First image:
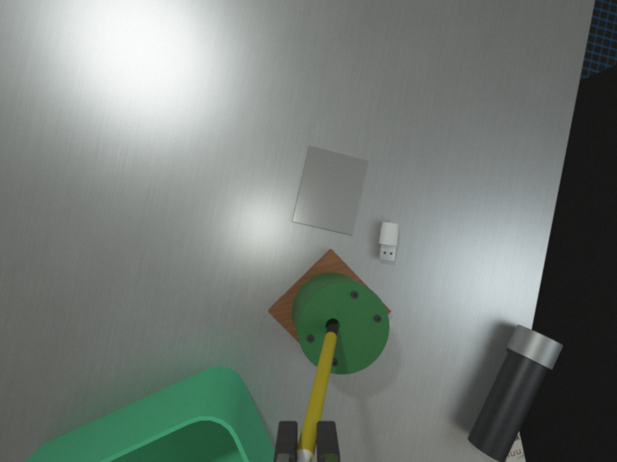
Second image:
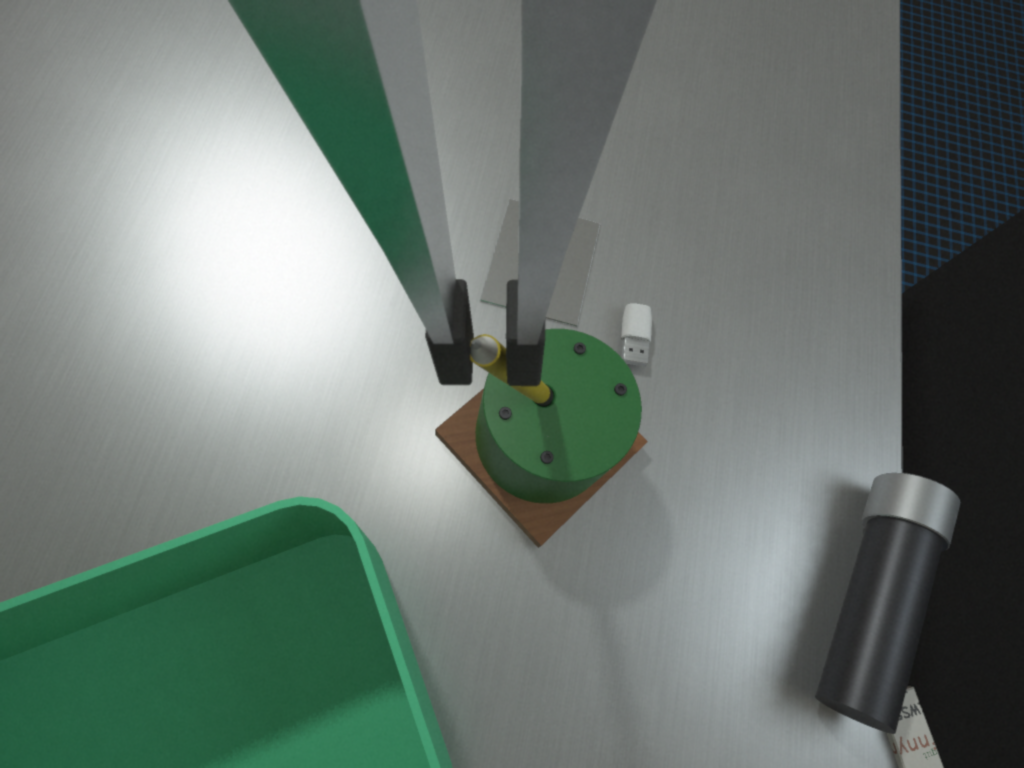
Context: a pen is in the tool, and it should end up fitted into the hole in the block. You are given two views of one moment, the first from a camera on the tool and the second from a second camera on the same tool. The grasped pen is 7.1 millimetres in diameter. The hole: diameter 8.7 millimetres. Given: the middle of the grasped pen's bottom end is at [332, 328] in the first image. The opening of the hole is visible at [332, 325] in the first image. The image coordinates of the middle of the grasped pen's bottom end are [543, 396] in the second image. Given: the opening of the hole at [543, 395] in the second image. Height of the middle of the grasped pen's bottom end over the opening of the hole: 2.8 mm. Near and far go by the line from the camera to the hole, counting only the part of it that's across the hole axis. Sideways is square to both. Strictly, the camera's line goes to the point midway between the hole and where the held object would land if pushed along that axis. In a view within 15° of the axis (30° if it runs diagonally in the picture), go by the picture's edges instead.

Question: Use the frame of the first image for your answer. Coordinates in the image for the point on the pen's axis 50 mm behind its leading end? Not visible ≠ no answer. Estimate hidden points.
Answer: [322, 374]
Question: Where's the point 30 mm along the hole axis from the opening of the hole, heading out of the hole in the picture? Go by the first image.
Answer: [342, 338]
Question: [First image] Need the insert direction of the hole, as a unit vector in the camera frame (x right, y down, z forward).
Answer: [-0.12, -0.01, 0.99]
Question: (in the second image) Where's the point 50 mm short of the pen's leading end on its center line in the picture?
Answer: [522, 379]
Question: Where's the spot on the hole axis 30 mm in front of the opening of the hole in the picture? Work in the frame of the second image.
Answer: [558, 367]
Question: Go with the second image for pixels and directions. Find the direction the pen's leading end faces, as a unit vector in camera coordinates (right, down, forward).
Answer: [0.17, 0.11, 0.98]
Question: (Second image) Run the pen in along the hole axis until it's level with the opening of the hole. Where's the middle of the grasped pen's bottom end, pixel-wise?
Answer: [542, 398]
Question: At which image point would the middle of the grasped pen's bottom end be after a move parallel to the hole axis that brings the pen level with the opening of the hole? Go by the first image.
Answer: [332, 327]
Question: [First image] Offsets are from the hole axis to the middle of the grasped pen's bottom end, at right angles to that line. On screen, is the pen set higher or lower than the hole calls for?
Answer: lower
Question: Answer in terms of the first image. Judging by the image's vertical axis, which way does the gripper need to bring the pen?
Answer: Up
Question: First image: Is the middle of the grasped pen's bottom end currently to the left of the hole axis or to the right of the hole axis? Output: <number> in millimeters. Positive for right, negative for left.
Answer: -0.4
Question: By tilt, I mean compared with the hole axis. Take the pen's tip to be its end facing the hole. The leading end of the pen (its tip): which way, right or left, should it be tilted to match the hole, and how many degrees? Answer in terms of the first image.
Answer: Left, 16.1°
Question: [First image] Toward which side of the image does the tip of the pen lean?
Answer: Right
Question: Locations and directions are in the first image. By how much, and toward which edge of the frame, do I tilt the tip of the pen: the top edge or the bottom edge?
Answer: 13.0° toward the bottom edge
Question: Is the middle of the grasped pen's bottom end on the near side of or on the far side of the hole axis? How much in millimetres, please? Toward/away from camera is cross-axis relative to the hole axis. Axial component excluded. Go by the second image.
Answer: Near side, 1.2 mm
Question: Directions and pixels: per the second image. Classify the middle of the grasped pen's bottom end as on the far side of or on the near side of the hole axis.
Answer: Near side
